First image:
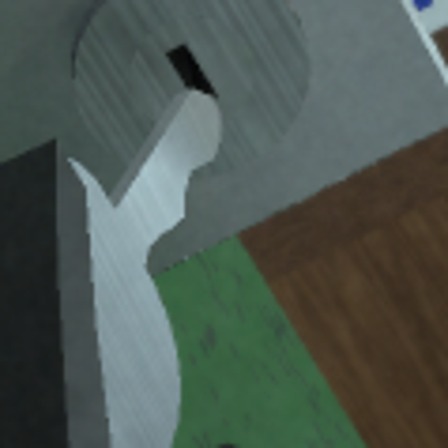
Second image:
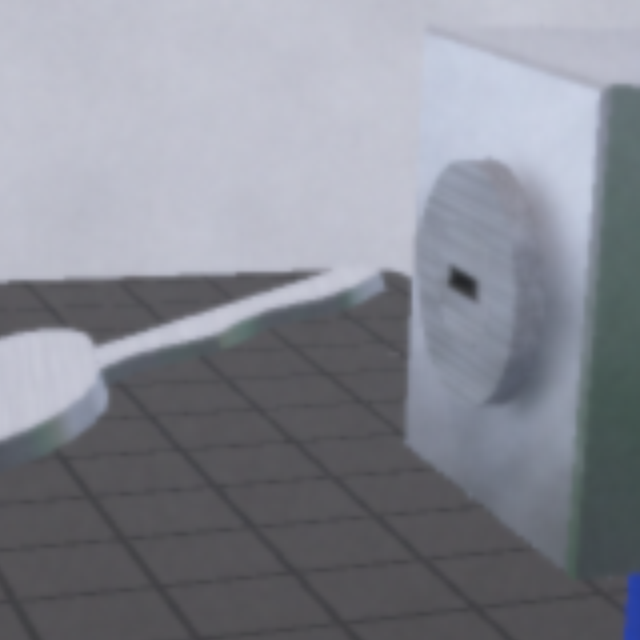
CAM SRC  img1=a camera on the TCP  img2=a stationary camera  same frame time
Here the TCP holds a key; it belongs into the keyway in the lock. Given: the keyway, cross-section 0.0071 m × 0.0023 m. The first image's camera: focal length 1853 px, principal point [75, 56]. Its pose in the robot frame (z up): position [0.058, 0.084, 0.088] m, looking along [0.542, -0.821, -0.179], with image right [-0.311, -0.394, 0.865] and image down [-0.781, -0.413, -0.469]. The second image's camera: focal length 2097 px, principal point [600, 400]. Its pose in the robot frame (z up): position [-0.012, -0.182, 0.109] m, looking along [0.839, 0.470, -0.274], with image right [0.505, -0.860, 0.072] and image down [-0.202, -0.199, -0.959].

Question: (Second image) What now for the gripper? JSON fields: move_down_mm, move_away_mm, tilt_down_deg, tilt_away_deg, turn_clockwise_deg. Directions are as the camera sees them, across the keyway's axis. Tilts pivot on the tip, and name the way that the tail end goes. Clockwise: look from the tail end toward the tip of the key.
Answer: {"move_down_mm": 0.9, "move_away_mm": 0.0, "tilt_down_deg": -16, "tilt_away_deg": -15, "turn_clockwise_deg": -2}

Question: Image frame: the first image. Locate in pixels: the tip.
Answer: [208, 107]

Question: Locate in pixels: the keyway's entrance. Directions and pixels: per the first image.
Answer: [192, 75]

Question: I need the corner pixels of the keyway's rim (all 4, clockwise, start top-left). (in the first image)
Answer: [165, 52], [184, 42], [218, 97], [198, 107]

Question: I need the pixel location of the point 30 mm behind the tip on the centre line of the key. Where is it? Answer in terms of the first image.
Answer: [110, 267]

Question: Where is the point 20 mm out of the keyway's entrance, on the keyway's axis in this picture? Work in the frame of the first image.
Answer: [215, 172]

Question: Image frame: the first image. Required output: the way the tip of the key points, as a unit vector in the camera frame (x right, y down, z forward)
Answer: [0.33, -0.41, 0.85]

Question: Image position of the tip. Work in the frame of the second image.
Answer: [380, 277]

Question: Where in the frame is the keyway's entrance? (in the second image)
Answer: [463, 283]

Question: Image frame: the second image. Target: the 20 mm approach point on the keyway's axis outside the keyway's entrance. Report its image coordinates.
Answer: [264, 291]

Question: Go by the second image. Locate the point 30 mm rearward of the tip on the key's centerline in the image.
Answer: [72, 377]

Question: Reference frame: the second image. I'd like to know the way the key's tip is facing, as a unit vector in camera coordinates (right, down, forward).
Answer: [0.93, -0.32, 0.17]

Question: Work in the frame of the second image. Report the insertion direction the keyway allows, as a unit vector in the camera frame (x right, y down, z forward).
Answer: [0.89, -0.06, 0.45]

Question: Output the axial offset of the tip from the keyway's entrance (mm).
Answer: 8.5 mm

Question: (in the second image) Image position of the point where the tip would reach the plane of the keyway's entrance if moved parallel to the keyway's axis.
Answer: [463, 274]

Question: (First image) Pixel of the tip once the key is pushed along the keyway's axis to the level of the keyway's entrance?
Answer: [198, 69]
